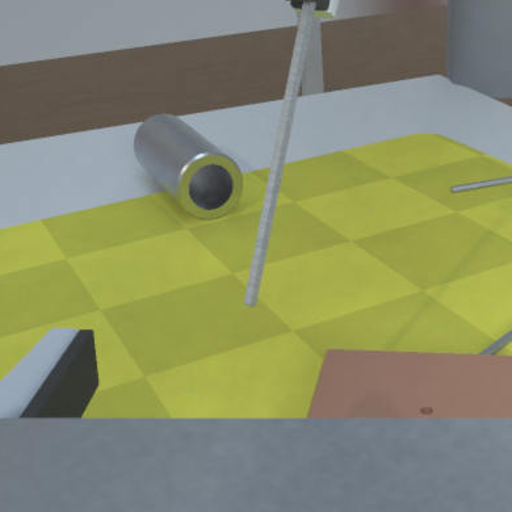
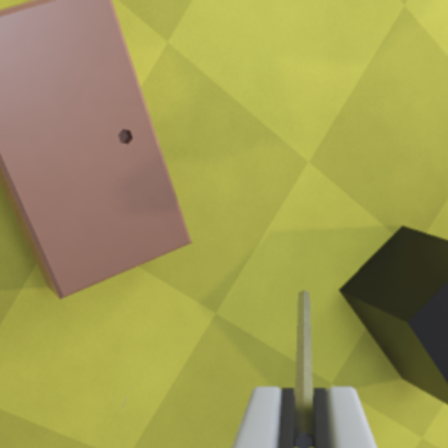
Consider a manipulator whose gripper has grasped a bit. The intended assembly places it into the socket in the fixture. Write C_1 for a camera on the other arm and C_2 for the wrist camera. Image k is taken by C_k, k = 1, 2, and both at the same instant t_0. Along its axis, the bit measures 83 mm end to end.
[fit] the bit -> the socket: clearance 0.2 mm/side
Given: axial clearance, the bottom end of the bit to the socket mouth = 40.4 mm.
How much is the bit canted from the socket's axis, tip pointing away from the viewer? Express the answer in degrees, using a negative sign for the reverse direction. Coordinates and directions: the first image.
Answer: -27
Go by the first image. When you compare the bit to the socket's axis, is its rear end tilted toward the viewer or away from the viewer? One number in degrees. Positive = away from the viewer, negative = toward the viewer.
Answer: 27
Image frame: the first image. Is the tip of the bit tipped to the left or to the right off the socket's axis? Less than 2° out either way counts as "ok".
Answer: left
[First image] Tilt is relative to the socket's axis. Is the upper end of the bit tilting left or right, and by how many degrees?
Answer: Right, 15 degrees
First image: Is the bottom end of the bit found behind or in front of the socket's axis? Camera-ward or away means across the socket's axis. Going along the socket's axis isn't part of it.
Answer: in front
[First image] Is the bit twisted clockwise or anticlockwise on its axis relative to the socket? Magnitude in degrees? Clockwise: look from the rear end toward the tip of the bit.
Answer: clockwise, 16°
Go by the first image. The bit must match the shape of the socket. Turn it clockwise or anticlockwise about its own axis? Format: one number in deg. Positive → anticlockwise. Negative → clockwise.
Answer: 16
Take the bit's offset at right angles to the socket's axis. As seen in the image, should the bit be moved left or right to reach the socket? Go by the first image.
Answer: Right
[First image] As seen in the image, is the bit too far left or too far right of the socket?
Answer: Too far left
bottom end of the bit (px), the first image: (249, 305)
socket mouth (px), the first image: (426, 410)
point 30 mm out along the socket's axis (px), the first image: (427, 312)
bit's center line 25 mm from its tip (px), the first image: (270, 200)
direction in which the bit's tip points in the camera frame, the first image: [-0.20, 0.98, 0.09]
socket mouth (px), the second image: (125, 136)
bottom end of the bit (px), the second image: (303, 296)
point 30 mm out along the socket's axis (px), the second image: (170, 150)
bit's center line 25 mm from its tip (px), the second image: (303, 326)
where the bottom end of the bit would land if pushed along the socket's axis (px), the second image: (232, 258)
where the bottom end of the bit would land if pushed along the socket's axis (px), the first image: (265, 442)
